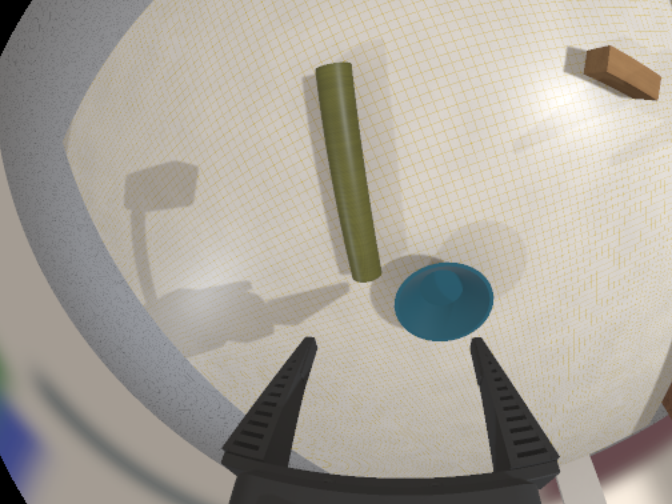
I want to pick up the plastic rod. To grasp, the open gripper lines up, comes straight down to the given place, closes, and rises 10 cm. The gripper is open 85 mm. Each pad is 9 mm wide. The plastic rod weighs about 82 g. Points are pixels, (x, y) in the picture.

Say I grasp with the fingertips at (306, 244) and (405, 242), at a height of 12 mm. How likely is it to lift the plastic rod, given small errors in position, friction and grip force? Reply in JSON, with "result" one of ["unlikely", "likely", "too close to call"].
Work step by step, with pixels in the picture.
Way in: clear.
The fingers overlap it by 15 mm from their tips.
Width at the pads: 26 mm
Once gripped, the pads press on it head-on.
Weight: about 82 g
Center of mass: (348, 177), 55 mm horizontally from the middle of where it's gripped
The pads can hold that.
Answer: {"result": "likely"}
